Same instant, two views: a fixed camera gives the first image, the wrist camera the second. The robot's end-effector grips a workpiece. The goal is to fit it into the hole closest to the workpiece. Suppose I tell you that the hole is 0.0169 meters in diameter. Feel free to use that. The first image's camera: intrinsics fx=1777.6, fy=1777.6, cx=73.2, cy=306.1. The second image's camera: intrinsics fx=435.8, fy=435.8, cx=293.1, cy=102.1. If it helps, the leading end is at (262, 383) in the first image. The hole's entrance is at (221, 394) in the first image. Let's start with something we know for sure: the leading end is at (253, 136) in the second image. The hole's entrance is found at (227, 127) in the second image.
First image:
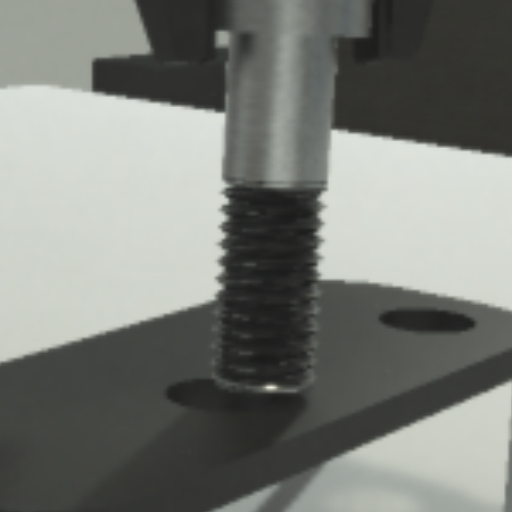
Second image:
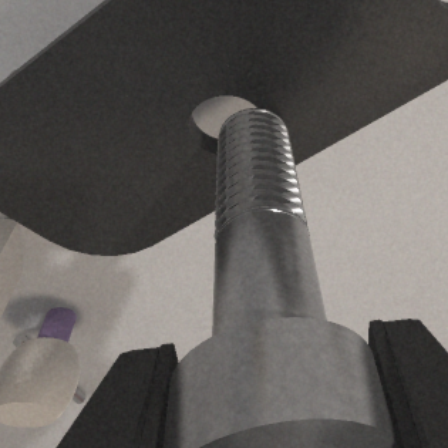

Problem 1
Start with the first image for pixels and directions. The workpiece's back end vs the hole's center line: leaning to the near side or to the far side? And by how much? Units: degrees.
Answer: far side, 4 degrees
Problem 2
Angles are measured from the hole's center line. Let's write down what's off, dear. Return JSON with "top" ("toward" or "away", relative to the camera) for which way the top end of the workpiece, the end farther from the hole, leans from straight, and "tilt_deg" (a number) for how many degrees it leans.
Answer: {"top": "away", "tilt_deg": 4}
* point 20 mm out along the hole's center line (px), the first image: (226, 264)
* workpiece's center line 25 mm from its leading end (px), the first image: (272, 217)
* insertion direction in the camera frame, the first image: [-0.01, 0.97, 0.25]
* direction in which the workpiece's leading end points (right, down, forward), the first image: [-0.04, 0.98, 0.18]
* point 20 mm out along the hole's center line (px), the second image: (222, 192)
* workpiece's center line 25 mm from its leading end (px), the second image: (260, 218)
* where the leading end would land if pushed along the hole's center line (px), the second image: (253, 131)
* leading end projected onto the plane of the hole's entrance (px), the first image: (261, 395)
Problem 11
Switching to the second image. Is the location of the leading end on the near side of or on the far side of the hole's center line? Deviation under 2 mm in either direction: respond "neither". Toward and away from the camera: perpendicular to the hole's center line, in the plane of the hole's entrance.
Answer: neither
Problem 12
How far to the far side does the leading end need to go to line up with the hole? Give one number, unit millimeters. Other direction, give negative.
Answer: -1.1
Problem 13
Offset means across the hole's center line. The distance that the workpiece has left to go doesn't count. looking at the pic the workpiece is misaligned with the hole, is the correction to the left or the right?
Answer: to the left
